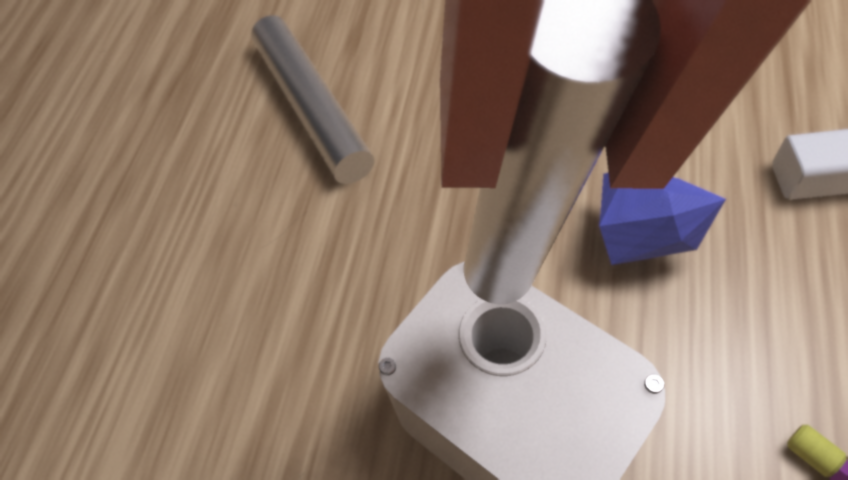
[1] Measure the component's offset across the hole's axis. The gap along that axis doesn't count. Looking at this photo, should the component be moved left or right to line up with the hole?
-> It should be moved right.
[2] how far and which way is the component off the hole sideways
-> 0.7 mm left
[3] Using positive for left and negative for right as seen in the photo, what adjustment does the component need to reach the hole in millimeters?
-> -0.7 mm
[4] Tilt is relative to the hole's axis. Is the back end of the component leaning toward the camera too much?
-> Yes
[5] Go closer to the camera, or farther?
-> Closer.
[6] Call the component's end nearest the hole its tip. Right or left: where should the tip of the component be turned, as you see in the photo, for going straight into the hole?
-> right
